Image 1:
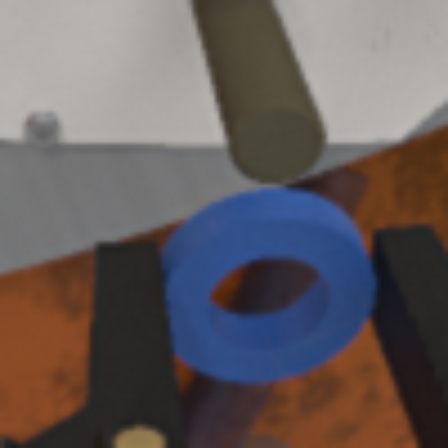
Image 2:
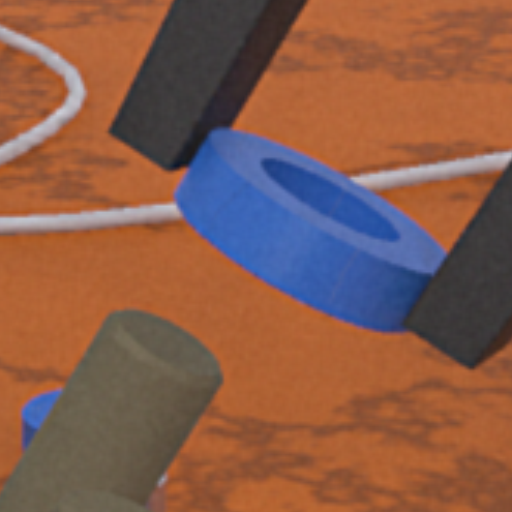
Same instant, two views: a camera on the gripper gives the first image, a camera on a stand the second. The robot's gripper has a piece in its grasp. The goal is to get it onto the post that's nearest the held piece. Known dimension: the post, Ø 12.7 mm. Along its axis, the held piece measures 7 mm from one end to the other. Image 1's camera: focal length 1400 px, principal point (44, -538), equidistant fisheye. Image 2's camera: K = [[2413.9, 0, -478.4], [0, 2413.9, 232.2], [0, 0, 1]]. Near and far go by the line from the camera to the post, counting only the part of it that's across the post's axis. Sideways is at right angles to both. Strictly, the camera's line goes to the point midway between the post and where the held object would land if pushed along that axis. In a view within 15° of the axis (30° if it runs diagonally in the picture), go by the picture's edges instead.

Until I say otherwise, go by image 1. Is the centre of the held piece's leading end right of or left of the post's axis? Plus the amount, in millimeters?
Left, 6.6 mm

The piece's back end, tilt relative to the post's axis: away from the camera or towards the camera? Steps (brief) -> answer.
Leading end at (260, 271)
10 mm back along its center line: (272, 318)
If it were straight, that would be at (271, 315)
The difference has a component of 2.9 px away from the camera
At about 6.33 px/mm, that's 2.9 / 6.33 = 0.5 mm
Its back end leans asin(0.5 / 10) = 3° that way, so its leading end points towards the camera
Answer: Away

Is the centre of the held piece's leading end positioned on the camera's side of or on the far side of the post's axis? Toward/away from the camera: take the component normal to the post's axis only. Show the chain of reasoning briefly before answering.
Image 1: leading end at (260, 271), post at (278, 145)
Image 2: leading end at (291, 259), post at (169, 341)
Let g be the gap along the axis, d the offset away from image 1's camera, and s the offset to the right in image 1
s ≈ -6.6 mm
In image 1 it looks 14.9 mm out along the axis: 0.51 g + 0.86 d + 0.03 s = 14.9
In image 2 it looks 13.2 mm out along the axis: 0.94 g + 0.33 d - 0.02 s = 13.2
Solving: g = 9.8 mm, d = 11.8 mm
Answer: Far side
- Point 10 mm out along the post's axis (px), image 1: (291, 183)
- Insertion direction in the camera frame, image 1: [0.00, -0.02, 1.00]
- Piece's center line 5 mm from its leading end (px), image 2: (318, 217)
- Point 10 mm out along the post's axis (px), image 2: (221, 257)
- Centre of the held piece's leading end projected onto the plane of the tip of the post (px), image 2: (242, 337)
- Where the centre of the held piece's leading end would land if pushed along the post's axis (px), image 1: (250, 232)

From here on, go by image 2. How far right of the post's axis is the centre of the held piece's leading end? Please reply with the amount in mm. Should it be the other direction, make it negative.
5.7

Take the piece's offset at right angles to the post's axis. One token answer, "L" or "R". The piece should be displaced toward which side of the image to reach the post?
L
